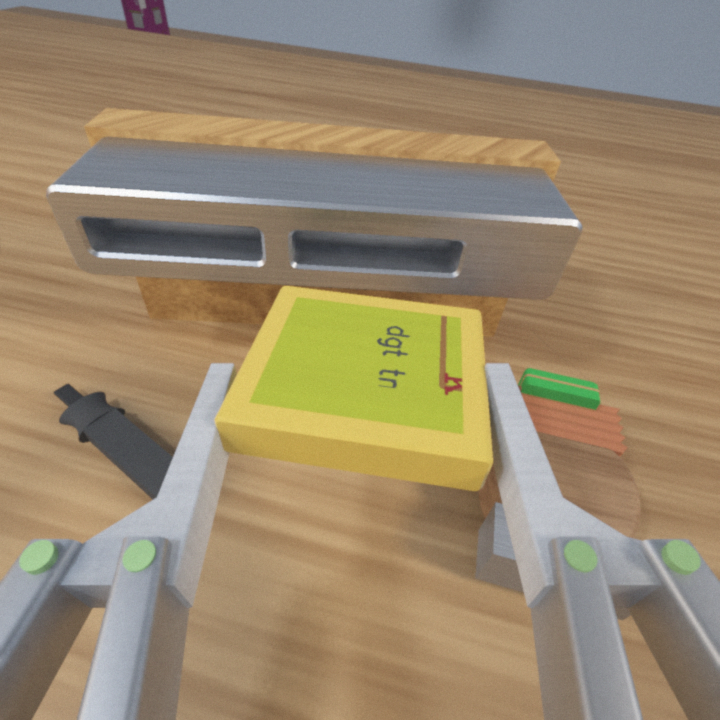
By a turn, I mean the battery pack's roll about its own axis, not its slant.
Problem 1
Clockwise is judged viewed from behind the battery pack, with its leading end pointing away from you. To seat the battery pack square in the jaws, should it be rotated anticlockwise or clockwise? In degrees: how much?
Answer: anticlockwise, 3°
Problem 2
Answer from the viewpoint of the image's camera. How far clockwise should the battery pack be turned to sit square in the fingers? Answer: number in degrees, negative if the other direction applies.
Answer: -3
